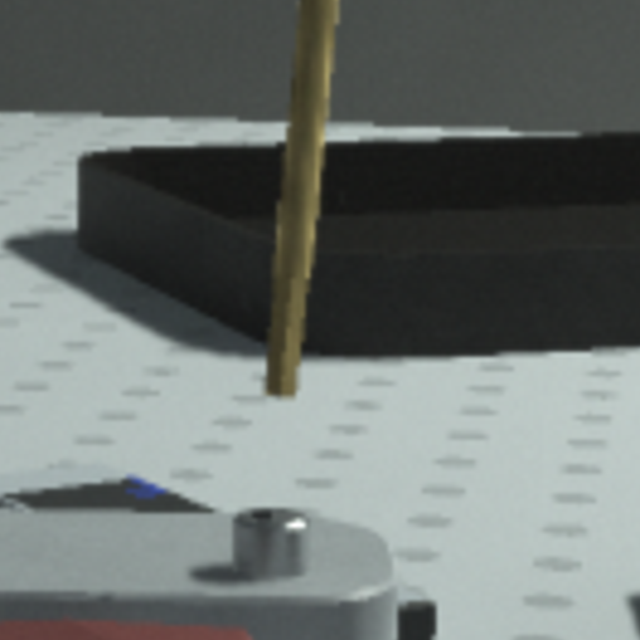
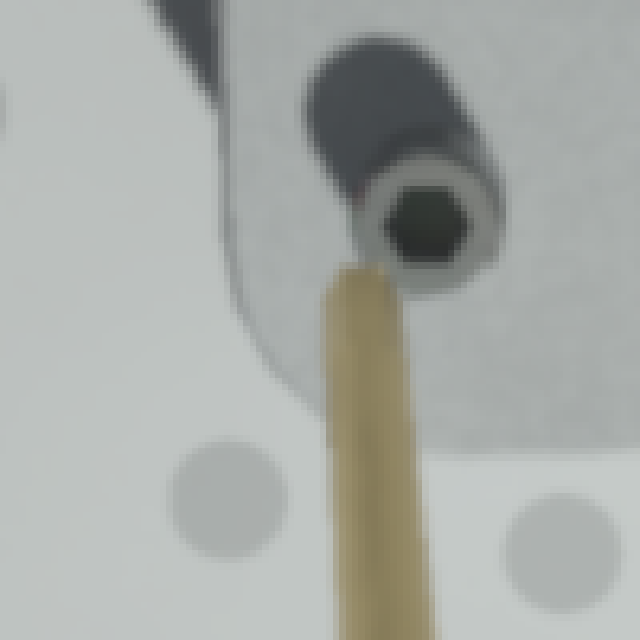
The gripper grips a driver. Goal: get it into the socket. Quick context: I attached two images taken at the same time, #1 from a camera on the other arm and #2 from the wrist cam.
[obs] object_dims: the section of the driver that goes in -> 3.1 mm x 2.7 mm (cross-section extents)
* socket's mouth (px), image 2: (427, 226)
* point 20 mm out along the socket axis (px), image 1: (280, 283)
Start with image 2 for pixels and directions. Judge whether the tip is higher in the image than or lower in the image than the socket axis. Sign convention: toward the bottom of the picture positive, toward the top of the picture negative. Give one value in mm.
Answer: 0
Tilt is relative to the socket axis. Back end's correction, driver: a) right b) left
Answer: b
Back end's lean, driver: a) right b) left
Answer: a
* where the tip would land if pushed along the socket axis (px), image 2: (375, 233)
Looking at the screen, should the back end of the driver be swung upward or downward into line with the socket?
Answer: upward
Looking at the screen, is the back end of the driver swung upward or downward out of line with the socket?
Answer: downward
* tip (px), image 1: (279, 396)
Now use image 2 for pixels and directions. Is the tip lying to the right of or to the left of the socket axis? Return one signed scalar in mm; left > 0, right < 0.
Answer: 2
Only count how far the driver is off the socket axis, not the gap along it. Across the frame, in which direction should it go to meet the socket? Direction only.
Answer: right
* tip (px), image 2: (361, 297)
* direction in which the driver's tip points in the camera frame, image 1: [-0.08, 0.96, 0.27]
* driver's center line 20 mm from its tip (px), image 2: (374, 477)
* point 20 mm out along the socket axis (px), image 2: (406, 350)
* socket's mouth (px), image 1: (271, 515)
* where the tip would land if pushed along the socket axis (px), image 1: (275, 522)
